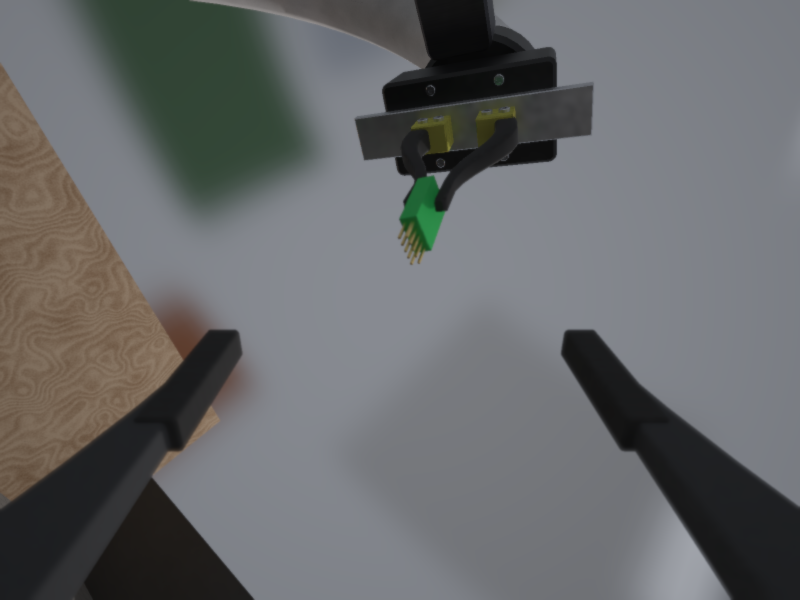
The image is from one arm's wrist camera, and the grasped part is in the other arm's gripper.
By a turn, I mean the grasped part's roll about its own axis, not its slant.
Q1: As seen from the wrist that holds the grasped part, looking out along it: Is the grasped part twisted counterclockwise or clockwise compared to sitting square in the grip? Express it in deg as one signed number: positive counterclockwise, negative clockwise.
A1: -9
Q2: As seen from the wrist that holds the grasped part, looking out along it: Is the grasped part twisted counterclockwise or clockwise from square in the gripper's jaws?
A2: Clockwise
